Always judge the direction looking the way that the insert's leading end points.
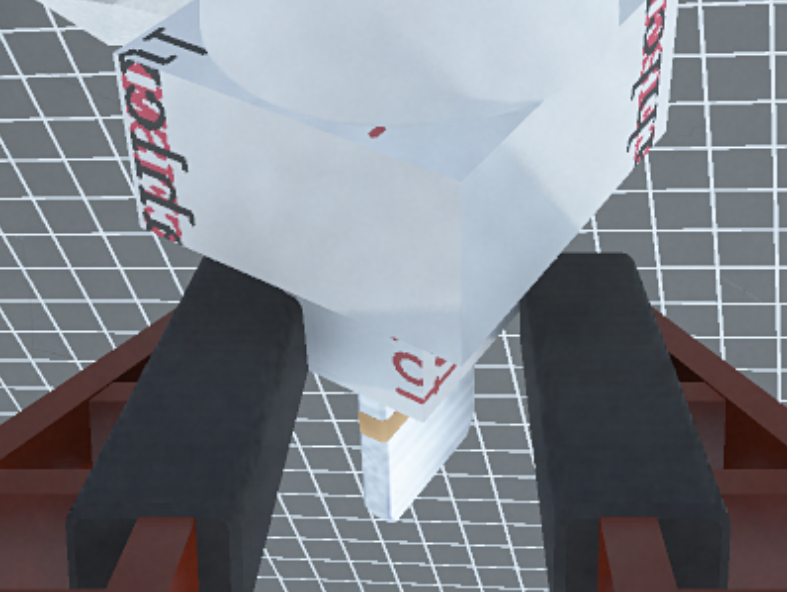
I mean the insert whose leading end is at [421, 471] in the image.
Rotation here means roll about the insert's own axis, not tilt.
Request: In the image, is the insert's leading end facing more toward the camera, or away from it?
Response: away

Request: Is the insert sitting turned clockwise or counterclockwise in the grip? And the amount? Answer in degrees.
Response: clockwise, 32°
